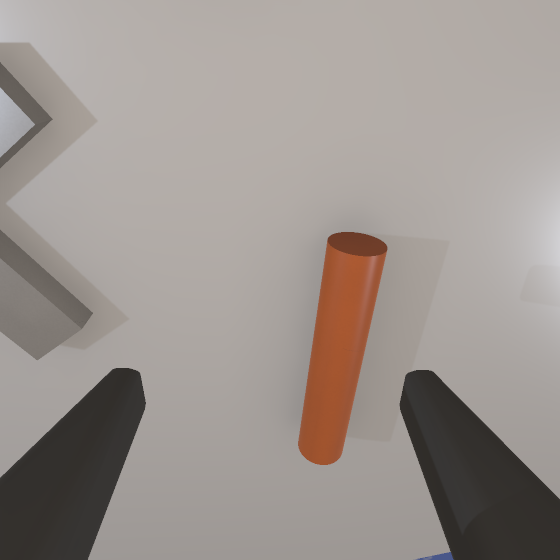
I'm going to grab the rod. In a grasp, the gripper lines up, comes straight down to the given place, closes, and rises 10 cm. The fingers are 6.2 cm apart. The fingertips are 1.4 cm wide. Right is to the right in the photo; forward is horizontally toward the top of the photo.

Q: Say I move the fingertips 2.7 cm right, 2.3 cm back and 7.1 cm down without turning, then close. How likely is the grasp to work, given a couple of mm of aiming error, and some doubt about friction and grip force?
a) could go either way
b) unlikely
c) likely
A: c
